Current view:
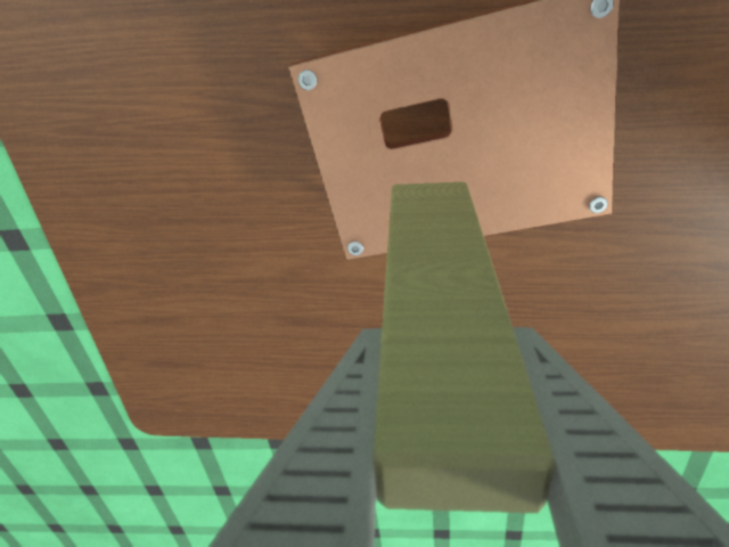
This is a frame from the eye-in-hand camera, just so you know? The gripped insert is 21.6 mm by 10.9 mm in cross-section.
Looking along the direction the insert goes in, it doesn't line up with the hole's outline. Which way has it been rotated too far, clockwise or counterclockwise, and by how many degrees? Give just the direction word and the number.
clockwise 9.7
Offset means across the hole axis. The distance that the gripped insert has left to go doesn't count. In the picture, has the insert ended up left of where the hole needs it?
No
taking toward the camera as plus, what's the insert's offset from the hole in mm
-11.7 mm
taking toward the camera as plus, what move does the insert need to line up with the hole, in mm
+11.7 mm
